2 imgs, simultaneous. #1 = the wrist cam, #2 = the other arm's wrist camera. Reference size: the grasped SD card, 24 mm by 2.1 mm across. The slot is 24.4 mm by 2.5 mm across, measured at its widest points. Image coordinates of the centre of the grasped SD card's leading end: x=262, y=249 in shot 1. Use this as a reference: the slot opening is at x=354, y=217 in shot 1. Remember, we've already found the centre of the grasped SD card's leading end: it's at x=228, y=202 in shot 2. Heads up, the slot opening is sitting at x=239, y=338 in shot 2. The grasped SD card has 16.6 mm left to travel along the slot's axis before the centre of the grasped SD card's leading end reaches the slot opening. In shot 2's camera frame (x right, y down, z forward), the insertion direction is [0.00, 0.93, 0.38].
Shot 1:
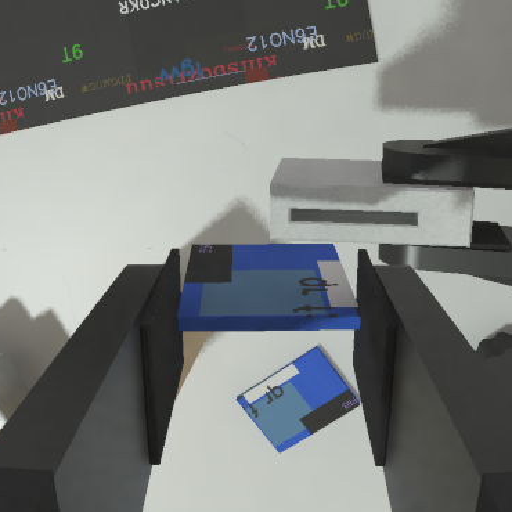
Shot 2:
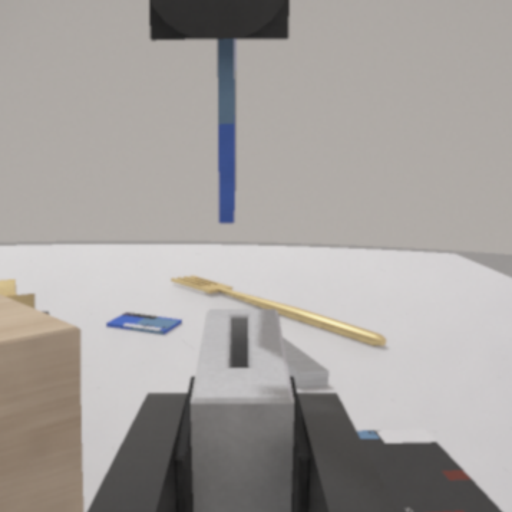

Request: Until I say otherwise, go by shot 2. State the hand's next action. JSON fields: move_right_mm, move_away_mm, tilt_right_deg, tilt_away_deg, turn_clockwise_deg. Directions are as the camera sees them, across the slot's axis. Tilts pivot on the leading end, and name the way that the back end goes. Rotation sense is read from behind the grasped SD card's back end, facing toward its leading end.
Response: {"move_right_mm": 1.5, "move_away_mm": -15.6, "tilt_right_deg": 0, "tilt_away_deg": 8, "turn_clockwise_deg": 0}
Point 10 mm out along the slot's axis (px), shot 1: x=354, y=231
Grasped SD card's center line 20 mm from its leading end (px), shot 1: x=266, y=291
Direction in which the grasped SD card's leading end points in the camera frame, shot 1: [-0.01, -0.32, 0.95]
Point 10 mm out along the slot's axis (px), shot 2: x=239, y=265
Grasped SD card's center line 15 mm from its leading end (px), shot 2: x=227, y=103
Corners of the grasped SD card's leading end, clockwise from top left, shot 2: x=223, y=184, x=235, y=184, x=234, y=223, x=218, y=223
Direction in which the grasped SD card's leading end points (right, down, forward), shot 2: [0.00, 0.87, 0.50]
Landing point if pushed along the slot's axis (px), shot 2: x=228, y=309
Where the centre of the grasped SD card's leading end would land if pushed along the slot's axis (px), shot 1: x=272, y=223

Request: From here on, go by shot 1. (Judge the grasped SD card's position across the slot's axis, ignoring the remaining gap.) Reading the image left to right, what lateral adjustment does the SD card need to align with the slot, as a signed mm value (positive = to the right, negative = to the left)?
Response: +15 mm

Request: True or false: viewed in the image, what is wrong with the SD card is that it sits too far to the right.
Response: False
